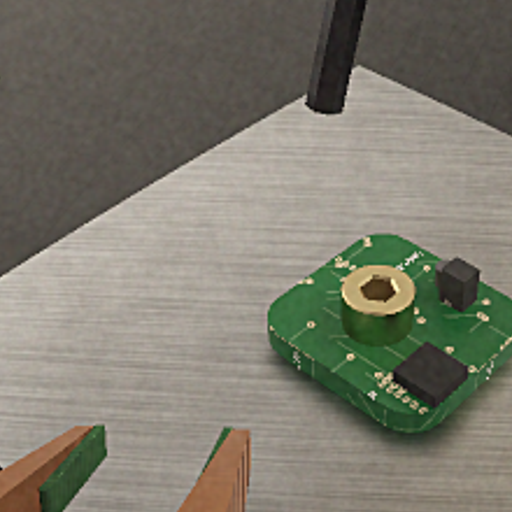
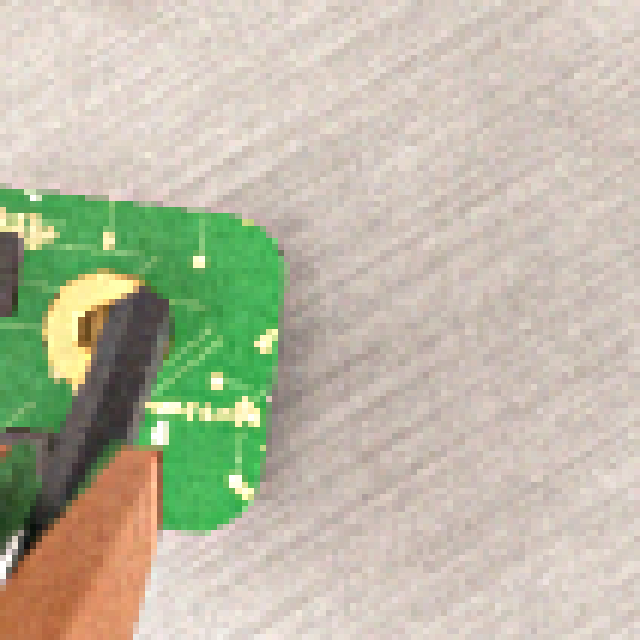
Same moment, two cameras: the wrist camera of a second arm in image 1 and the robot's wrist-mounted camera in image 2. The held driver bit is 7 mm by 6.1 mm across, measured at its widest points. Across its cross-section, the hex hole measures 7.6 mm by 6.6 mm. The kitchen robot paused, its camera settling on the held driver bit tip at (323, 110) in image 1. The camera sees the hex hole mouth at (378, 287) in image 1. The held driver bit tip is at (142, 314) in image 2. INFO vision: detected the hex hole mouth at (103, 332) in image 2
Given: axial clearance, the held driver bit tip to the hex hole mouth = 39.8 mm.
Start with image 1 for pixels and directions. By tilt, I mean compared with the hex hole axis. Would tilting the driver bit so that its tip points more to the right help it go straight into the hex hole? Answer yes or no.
yes

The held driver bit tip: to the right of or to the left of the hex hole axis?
Left

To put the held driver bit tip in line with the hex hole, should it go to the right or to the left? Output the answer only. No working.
Right

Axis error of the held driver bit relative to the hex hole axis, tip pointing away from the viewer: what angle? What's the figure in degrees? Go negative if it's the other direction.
-19

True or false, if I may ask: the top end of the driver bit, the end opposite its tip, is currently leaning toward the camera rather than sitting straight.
False

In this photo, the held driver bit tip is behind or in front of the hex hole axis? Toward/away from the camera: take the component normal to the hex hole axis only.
Behind

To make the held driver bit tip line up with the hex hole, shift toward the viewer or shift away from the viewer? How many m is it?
0.004 m toward
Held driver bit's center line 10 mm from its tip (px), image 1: (334, 58)
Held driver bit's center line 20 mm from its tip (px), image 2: (115, 391)
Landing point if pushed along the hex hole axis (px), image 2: (194, 312)
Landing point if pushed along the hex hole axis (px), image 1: (325, 273)
